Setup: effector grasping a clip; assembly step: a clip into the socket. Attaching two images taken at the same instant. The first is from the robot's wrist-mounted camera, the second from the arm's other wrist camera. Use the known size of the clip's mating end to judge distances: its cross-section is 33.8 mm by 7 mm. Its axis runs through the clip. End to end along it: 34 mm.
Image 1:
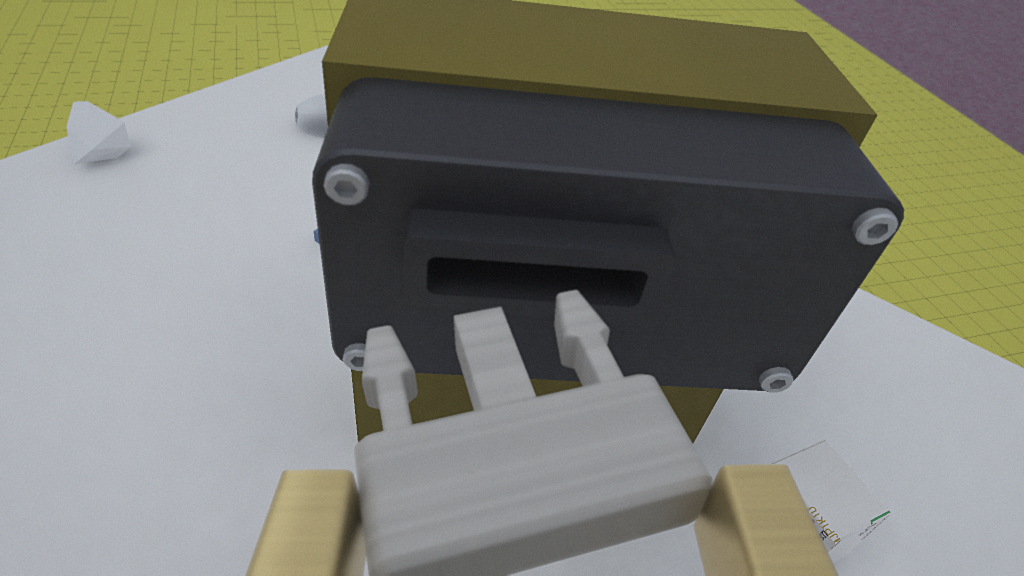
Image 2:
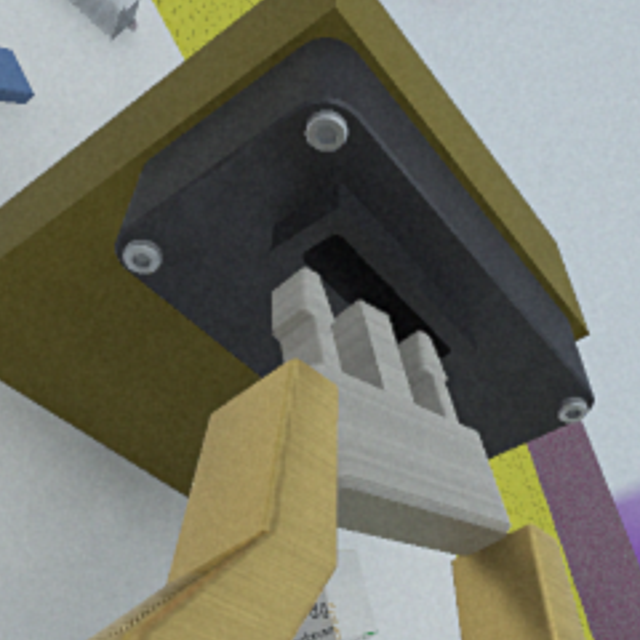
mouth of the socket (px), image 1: (536, 282)
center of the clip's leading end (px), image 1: (477, 326)
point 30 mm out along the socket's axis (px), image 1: (548, 447)
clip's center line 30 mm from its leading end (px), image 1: (541, 514)
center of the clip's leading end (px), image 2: (356, 317)
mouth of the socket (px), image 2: (380, 306)
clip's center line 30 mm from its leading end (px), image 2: (405, 499)
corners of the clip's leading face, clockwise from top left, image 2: (269, 293), (304, 266), (431, 337), (399, 358)
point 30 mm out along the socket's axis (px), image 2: (389, 448)
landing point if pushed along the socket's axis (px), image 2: (355, 269)
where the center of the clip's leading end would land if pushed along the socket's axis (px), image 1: (478, 271)
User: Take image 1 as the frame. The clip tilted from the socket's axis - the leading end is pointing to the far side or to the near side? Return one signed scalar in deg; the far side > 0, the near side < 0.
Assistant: 1
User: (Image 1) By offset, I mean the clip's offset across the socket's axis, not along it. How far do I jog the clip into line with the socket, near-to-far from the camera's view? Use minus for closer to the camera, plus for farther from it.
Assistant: +2.7 mm
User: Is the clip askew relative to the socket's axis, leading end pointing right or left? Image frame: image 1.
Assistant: left
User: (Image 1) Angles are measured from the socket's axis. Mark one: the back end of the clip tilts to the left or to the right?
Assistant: right
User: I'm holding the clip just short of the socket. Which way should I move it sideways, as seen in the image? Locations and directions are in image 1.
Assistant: Right.
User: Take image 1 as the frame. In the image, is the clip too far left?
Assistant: Yes
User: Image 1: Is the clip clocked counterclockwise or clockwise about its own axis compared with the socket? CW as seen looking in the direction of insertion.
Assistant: counterclockwise
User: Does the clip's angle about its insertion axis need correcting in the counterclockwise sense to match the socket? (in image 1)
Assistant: No.
